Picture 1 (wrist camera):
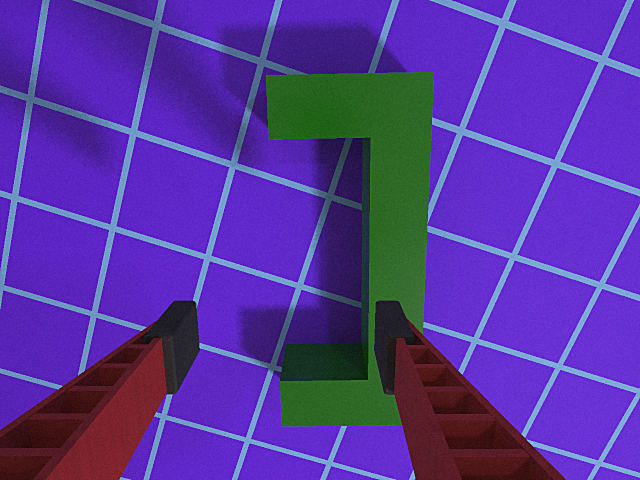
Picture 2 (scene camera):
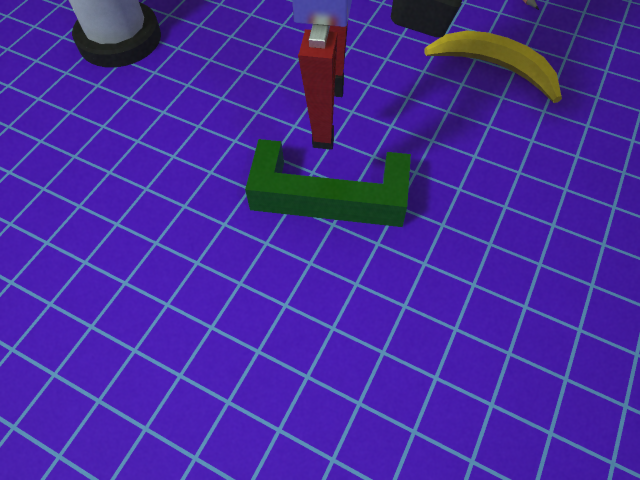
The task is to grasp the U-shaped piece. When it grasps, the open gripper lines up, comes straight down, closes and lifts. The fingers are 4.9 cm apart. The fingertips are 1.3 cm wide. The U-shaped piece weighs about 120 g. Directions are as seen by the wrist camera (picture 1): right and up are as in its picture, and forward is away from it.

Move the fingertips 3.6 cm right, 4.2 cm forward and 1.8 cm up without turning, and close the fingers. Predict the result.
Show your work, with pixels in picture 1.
Open fingertips: [326, 256] and [458, 256]
Their height above the table: 2.7 cm
Way in: clear.
The fingers overlap it by 0.4 cm from their tips.
Width at the pads: 2.0 cm
Once gripped, the pads press on it head-on.
Weight: about 120 g
Center of mass: [367, 255], 1.0 cm horizontally from the middle of where it's gripped
The pads can hold that.
Answer: It's held firmly, and lifts cleanly.

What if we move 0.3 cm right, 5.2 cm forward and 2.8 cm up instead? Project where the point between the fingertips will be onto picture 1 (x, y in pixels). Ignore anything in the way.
[303, 231]

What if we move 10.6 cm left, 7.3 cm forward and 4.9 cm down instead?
[60, 405]

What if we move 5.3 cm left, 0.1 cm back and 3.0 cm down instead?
[96, 433]

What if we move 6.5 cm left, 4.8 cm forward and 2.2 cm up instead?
[127, 245]

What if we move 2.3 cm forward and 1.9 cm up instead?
[292, 256]

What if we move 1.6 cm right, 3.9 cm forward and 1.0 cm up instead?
[336, 279]

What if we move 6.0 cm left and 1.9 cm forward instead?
[102, 315]

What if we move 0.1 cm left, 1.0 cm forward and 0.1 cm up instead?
[287, 317]
